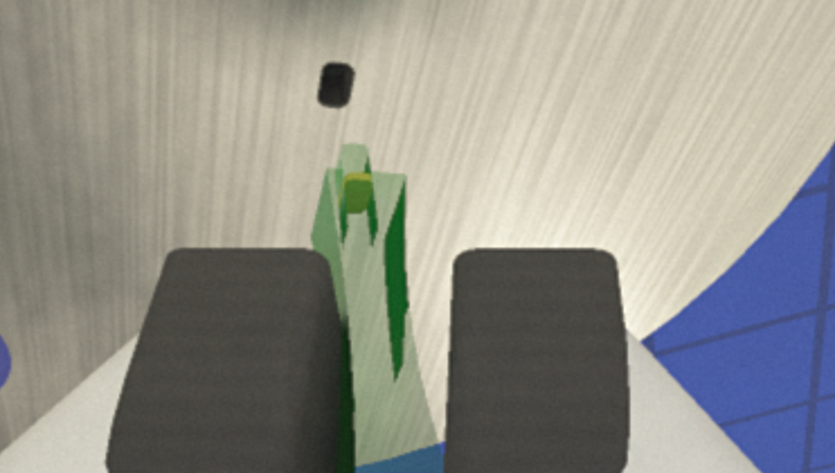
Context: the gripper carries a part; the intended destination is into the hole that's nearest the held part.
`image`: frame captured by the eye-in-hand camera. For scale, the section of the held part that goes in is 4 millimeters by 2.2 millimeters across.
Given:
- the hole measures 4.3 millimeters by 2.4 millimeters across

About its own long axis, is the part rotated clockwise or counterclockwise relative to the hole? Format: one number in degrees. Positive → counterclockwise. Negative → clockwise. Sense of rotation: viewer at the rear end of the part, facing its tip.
-0.1
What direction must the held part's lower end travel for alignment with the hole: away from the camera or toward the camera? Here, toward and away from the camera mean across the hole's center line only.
away
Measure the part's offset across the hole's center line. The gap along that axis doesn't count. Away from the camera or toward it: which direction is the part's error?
Toward the camera.
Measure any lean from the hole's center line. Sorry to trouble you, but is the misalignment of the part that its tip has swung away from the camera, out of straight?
No
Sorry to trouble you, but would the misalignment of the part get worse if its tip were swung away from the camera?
No
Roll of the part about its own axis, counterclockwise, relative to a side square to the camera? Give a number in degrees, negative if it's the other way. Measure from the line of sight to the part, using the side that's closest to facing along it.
-14.4
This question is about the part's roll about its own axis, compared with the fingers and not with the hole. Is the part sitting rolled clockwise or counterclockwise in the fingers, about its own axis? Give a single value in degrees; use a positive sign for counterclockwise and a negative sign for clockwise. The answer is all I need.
-17.8
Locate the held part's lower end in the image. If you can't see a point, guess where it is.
x=351, y=160
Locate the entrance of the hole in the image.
x=335, y=85
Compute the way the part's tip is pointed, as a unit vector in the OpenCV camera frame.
[-0.16, -0.85, 0.50]
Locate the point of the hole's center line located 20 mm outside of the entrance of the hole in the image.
x=351, y=250
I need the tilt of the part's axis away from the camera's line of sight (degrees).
48.3
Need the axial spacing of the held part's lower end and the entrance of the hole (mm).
12
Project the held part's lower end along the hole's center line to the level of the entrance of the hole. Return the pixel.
x=342, y=71
